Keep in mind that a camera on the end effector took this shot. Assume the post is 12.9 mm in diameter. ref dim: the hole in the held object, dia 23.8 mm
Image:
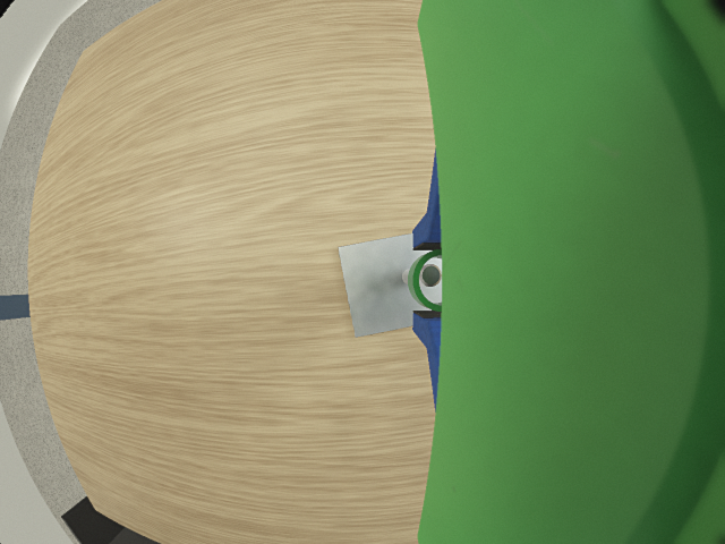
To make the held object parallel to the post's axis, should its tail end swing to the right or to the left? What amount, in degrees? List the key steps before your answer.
Leading end at [435, 280]
10 mm back along its center line: [440, 280]
If it were straight, that would be at [440, 280]
The difference has a component of 0.1 px to the left
At about 1.93 px/mm, that's 0.1 / 1.93 = 0.1 mm
Its tail end leans asin(0.1 / 10) = 1° that way, so its leading end points to the right
Answer: 1° right

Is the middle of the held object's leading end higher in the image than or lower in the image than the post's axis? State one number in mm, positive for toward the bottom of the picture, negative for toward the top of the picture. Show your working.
Leading end at [435, 280], post at [431, 275]
Gap along the axis ≈ 8.5 mm
Pushed straight on, it lands at [431, 280]
Its miss has a component of 5.2 px toward the bottom of the picture
Scale that way ≈ 1.81 px/mm
Offset = 5.2 / 1.81 = 2.9 mm
Answer: 2.9
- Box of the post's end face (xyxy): [422, 265, 440, 284]
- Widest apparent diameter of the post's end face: 19 px
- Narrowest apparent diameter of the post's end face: 18 px
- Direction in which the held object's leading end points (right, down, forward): [0.00, 0.01, 1.00]
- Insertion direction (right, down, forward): [0.00, 0.00, 1.00]
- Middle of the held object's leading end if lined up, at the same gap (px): [435, 275]
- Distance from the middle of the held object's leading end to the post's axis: 2.9 mm
